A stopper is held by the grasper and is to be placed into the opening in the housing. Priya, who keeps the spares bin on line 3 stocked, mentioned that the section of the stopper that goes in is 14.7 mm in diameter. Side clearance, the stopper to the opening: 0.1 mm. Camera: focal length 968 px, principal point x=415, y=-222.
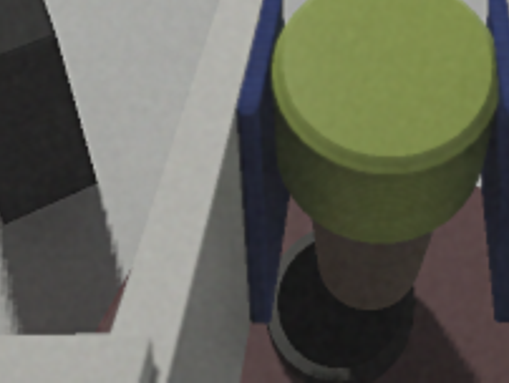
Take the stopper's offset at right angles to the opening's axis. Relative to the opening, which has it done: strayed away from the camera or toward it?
away
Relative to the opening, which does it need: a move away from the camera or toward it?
toward
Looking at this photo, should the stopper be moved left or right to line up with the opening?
It should be moved left.
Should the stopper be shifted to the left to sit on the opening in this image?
Yes
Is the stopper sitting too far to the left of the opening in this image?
No
